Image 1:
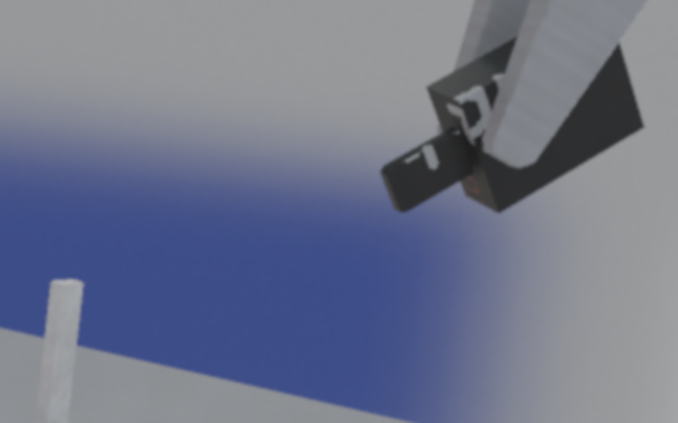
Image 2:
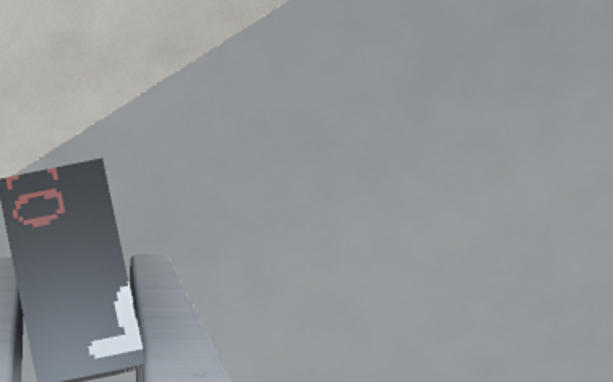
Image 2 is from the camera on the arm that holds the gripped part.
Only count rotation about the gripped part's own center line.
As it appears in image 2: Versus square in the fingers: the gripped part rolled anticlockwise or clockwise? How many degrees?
Anticlockwise, 10 degrees
